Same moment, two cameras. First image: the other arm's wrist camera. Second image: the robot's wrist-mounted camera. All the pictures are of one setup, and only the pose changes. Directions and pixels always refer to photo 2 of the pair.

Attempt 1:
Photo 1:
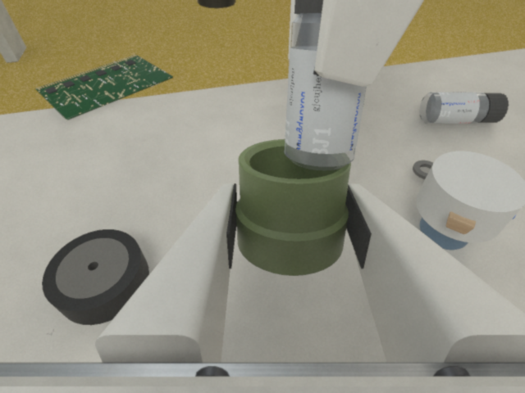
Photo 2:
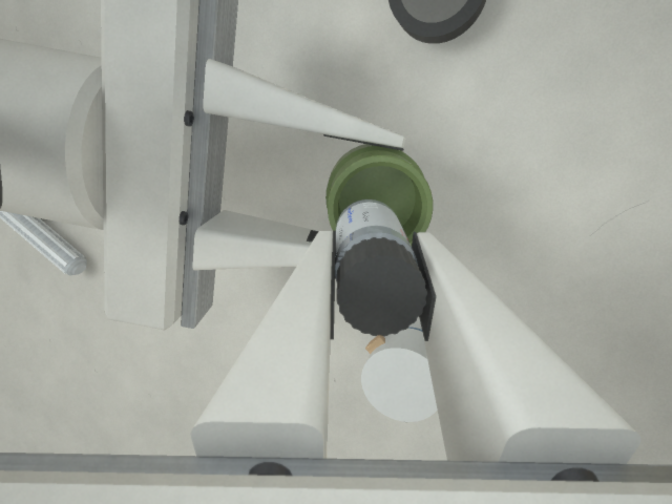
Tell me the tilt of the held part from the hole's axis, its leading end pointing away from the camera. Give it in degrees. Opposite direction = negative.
-2

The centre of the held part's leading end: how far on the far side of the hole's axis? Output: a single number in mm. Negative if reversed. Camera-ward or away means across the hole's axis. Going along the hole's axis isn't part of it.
5

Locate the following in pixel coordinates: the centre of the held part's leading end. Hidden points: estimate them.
(367, 228)

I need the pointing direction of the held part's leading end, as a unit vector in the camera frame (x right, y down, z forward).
[0.01, -0.35, 0.94]

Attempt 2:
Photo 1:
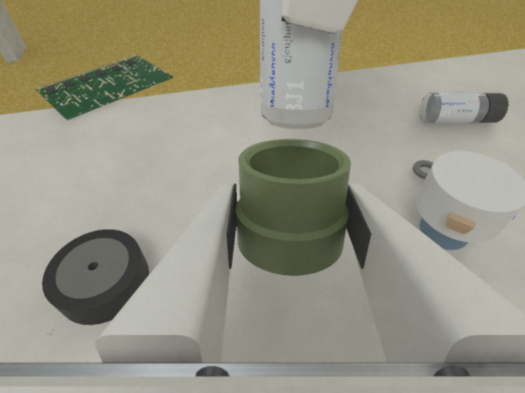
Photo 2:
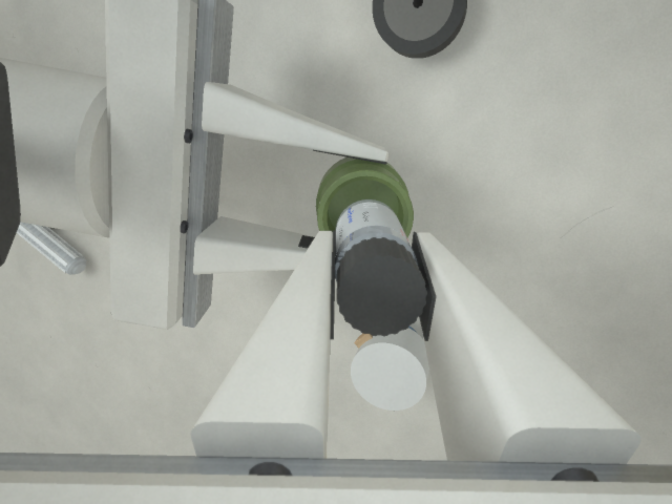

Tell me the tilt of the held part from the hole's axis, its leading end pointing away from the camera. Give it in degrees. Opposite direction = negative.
0

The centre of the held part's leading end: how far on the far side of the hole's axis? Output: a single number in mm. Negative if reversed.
0

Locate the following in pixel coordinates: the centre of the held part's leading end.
(367, 228)

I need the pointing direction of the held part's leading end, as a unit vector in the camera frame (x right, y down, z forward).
[0.01, -0.35, 0.94]

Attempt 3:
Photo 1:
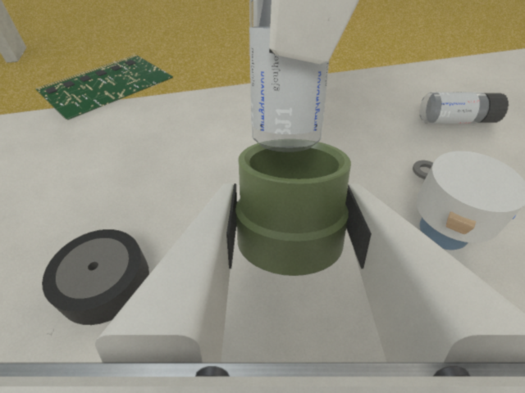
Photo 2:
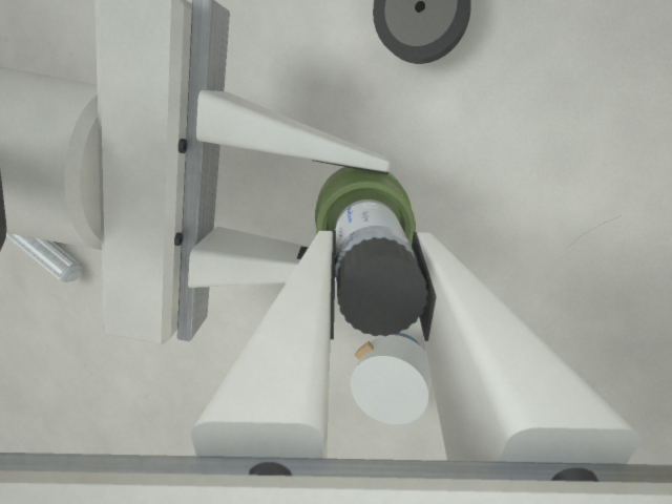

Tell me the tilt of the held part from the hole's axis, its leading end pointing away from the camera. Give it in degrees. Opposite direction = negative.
0

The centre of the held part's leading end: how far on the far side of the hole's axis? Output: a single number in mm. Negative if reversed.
-3

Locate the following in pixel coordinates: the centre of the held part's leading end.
(366, 228)

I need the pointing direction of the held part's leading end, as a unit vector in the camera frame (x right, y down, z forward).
[0.00, -0.35, 0.94]

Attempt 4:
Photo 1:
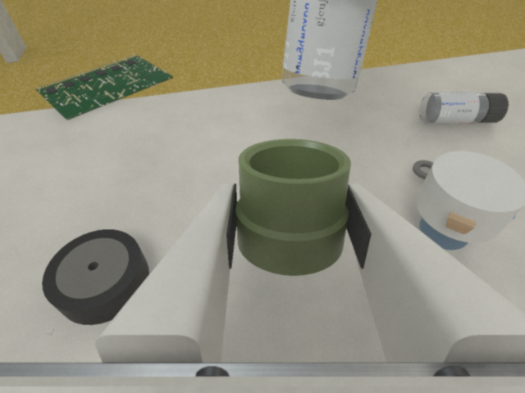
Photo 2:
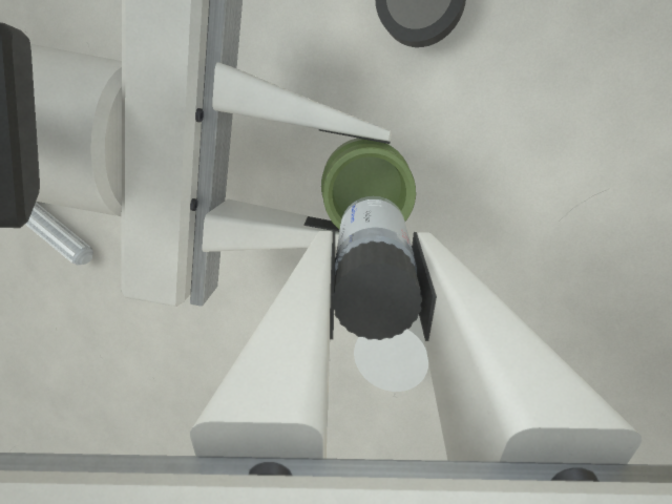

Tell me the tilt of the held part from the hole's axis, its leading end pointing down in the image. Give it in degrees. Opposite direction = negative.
-4

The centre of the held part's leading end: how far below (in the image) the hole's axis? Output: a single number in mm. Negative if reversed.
6

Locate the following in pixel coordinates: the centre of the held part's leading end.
(372, 224)

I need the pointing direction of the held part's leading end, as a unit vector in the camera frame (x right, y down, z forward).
[0.06, -0.40, 0.91]

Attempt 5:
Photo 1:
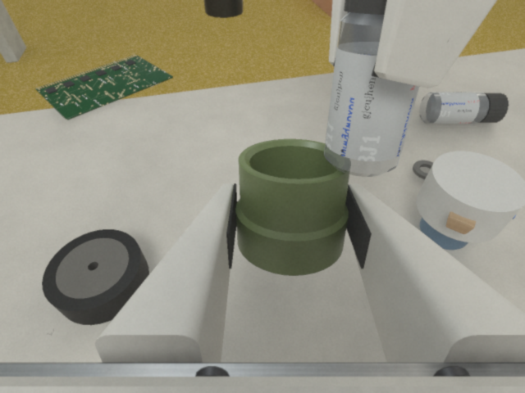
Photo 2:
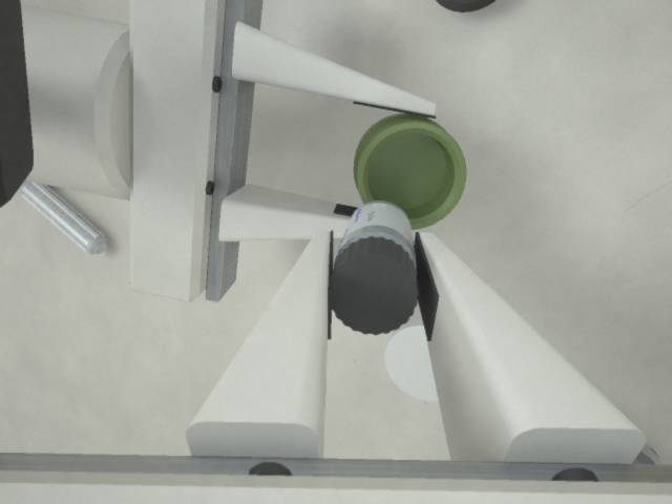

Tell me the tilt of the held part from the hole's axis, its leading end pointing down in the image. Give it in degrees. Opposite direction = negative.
0

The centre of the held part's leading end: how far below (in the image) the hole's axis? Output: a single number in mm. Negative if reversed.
17

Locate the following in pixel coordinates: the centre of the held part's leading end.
(379, 229)

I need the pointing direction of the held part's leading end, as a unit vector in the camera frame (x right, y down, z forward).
[0.13, -0.34, 0.93]
